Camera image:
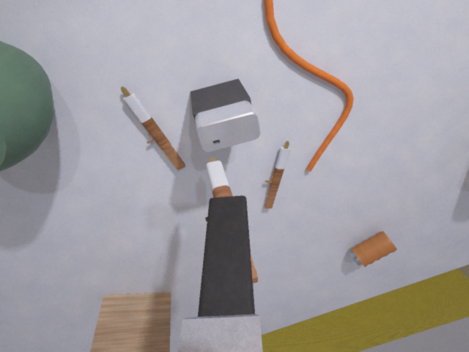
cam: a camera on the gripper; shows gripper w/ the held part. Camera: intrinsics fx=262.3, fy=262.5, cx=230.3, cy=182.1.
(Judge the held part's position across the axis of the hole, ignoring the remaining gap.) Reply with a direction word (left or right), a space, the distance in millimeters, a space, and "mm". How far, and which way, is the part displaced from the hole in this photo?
left 5.4 mm
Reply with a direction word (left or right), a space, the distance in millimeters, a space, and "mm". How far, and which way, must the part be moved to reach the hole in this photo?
right 5.4 mm
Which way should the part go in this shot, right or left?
It should go right.
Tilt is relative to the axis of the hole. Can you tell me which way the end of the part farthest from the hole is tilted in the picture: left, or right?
Right
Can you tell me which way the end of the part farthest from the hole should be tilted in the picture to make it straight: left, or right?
Left
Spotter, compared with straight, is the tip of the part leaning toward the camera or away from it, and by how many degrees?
Toward the camera, 5°
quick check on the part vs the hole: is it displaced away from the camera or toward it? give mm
away from the camera, 6.5 mm
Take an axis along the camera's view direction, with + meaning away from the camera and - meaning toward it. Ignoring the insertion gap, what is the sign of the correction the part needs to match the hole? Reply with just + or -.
-
